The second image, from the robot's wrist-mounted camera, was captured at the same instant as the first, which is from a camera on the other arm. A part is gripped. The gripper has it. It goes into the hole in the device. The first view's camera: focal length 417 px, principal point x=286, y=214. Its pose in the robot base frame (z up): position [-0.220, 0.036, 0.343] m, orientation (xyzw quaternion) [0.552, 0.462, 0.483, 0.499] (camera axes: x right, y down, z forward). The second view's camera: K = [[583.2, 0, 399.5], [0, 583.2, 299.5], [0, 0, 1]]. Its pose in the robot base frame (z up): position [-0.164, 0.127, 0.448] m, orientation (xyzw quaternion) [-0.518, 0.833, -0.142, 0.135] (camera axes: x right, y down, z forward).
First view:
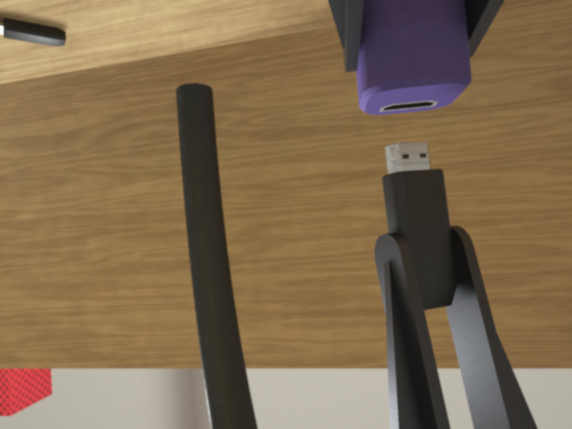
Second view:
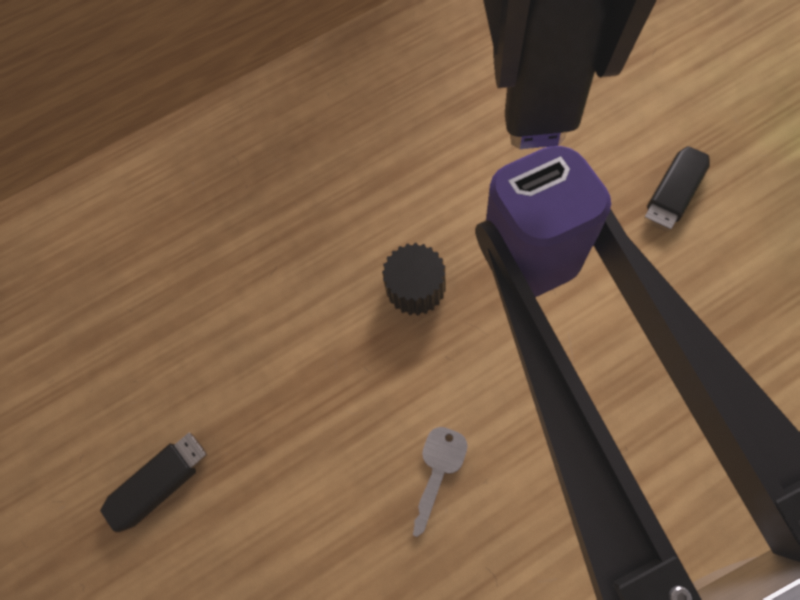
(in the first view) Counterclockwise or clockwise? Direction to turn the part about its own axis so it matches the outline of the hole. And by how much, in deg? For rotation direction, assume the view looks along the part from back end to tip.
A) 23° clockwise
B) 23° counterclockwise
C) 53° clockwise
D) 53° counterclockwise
B
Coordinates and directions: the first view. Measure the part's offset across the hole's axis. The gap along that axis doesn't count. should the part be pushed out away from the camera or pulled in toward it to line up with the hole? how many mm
pulled in toward the camera, 4.9 mm
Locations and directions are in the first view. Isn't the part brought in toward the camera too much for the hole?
No
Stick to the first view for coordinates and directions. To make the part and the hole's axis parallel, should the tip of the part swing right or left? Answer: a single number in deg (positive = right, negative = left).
2
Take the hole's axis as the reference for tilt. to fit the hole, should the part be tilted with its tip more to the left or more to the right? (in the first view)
right
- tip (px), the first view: x=408, y=143
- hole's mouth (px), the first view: x=408, y=105
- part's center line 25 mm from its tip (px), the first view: x=418, y=224
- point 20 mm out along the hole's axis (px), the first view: x=414, y=172
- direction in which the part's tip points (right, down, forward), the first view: [-0.11, -0.99, 0.05]
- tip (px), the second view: x=537, y=141
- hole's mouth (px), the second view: x=541, y=178
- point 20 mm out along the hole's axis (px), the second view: x=553, y=131
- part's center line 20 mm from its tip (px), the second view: x=547, y=88
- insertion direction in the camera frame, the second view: [0.08, 0.38, 0.92]
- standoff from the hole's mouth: 10.6 mm
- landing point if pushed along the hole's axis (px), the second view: x=532, y=164
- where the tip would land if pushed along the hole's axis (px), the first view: x=405, y=110
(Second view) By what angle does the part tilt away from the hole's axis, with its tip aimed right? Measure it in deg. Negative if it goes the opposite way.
1
